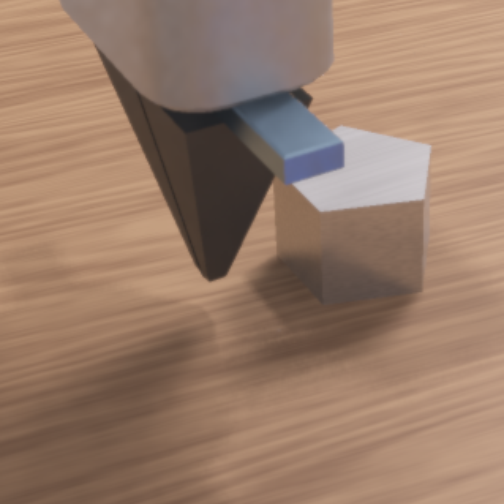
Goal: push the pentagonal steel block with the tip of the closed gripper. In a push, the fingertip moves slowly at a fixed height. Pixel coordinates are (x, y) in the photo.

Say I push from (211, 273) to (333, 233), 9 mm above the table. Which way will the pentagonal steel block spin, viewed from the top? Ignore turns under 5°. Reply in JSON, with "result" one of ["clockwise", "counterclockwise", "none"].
{"result": "none"}
